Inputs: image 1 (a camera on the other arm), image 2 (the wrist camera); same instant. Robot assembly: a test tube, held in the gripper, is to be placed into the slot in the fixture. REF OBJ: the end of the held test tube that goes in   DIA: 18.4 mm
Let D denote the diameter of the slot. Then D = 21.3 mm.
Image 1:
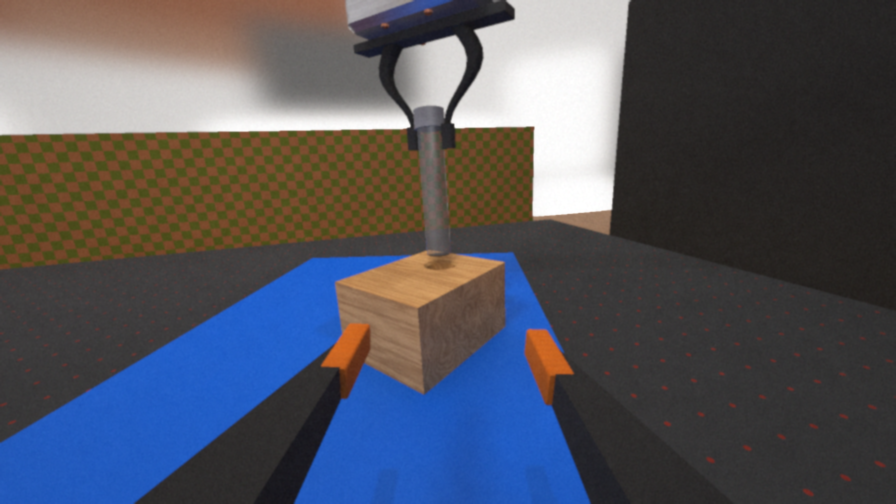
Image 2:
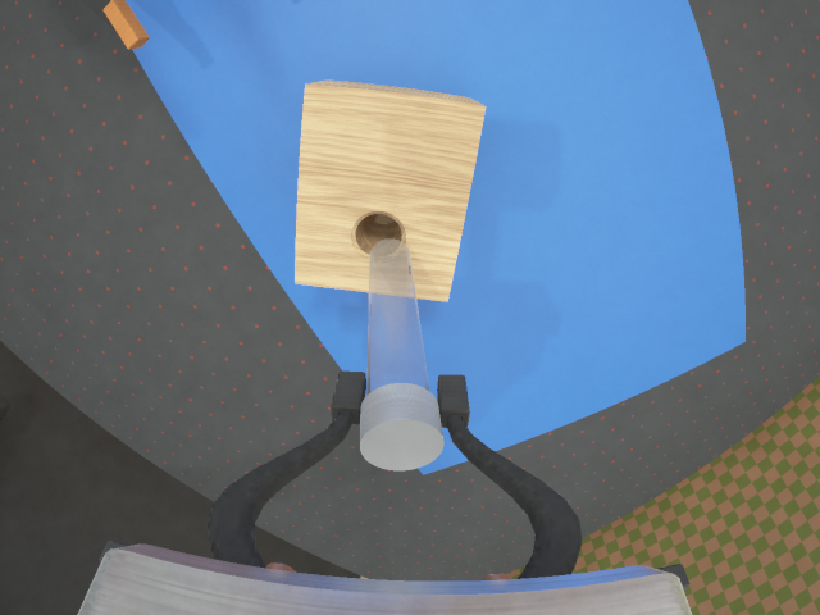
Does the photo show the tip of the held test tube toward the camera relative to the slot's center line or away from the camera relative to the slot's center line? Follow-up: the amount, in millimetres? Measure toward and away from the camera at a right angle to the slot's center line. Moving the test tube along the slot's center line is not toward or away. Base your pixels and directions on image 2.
away, 6.1 mm
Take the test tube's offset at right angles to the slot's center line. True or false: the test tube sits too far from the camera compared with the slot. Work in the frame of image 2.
True
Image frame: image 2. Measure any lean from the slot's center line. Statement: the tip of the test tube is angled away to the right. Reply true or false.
false
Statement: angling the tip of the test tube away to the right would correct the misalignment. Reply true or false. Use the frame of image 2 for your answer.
true
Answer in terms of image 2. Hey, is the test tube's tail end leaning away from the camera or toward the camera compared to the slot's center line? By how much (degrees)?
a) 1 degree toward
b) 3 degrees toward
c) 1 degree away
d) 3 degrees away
d
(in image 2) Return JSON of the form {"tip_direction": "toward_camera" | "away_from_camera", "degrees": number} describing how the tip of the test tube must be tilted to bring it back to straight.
{"tip_direction": "away_from_camera", "degrees": 3}
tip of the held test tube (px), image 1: (439, 254)
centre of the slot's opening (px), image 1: (440, 264)
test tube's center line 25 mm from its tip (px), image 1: (436, 222)
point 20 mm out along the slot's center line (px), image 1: (439, 238)
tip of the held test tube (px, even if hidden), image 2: (390, 256)
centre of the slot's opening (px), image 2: (378, 237)
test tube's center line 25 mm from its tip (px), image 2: (391, 285)
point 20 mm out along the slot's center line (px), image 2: (375, 255)
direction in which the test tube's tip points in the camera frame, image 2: [-0.06, -0.57, 0.82]
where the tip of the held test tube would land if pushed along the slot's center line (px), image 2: (390, 251)
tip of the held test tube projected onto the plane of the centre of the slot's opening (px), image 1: (439, 261)
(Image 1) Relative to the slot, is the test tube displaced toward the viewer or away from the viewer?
Away from the viewer
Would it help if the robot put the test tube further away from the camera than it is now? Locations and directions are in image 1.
No
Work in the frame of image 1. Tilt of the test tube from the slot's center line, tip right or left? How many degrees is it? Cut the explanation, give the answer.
right, 1 degree
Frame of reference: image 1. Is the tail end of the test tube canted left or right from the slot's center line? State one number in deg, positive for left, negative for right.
1
